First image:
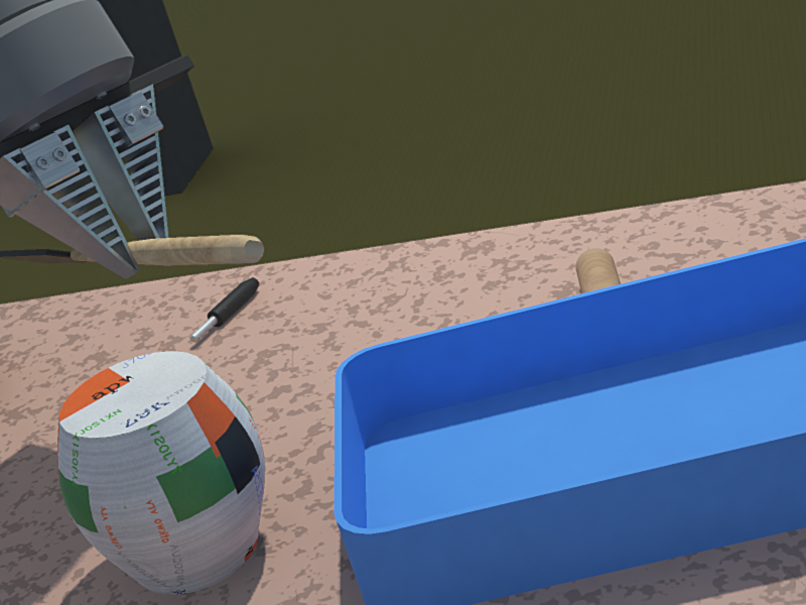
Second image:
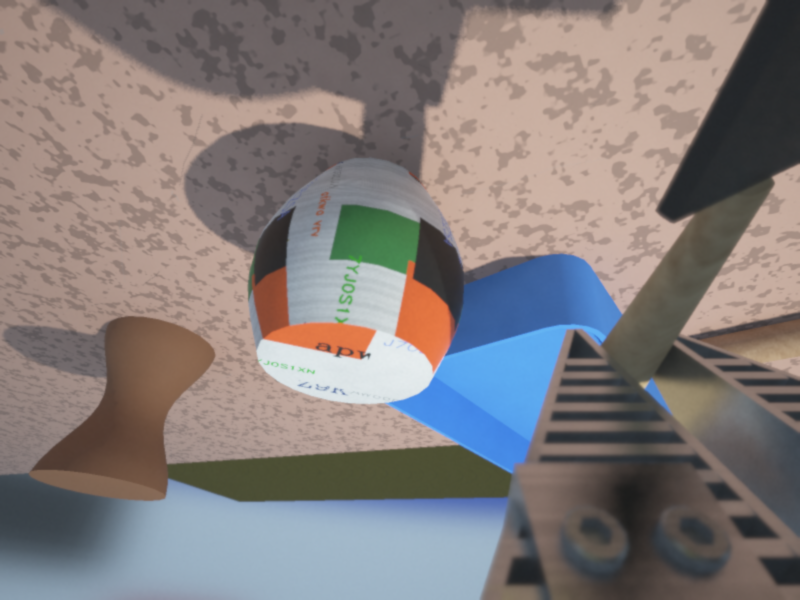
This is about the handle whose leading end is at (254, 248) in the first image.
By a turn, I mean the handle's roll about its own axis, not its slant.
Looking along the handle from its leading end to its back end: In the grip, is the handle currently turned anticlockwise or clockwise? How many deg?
clockwise, 30°
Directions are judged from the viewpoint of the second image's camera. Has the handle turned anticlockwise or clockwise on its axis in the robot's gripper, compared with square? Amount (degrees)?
anticlockwise, 30°
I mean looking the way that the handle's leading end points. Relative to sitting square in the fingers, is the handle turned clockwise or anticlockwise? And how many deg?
anticlockwise, 30°
